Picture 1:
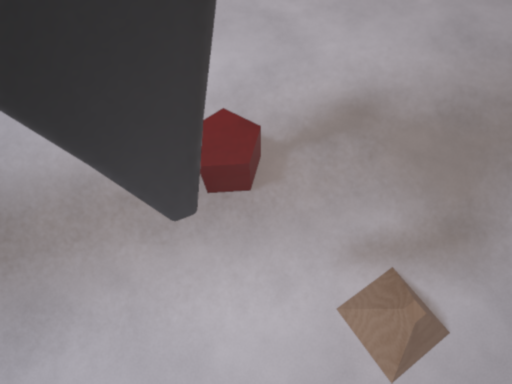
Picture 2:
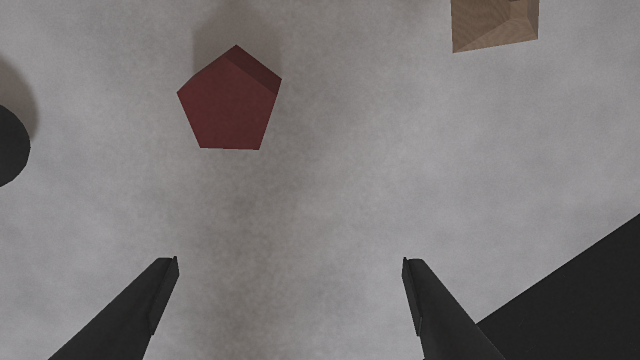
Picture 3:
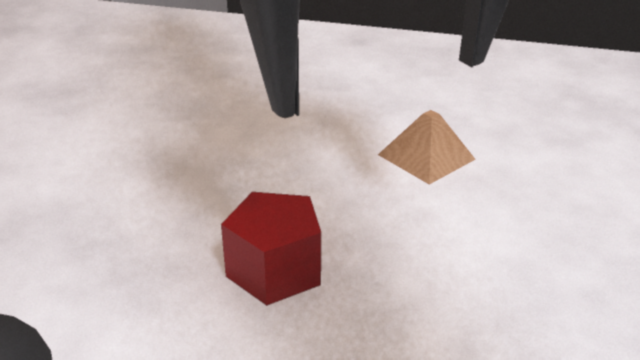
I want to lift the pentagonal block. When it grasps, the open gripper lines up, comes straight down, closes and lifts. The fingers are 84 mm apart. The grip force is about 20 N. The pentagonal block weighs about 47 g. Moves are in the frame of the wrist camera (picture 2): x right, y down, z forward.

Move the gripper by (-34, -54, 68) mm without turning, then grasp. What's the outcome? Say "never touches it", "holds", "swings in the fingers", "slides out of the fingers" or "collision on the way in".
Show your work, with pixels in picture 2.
Open fingertips: (152, 137) and (313, 138)
Their height above the table: 26 mm
Way in: clear.
The fingers overlap it by 8 mm from their tips.
Width at the pads: 34 mm
Once gripped, the pads press on it about 20° from head-on.
Weight: about 47 g
Center of mass: (233, 100), 18 mm horizontally from the middle of where it's gripped
The pads can hold that.
Answer: holds

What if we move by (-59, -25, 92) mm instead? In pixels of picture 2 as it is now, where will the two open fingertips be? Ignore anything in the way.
(122, 192) and (270, 193)

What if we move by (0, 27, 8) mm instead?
(184, 330) and (398, 330)

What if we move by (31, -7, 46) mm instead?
(272, 233) and (450, 234)

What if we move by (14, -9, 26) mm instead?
(229, 232) and (425, 233)

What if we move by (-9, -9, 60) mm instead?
(197, 226) and (364, 227)

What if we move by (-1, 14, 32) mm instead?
(196, 284) and (386, 285)
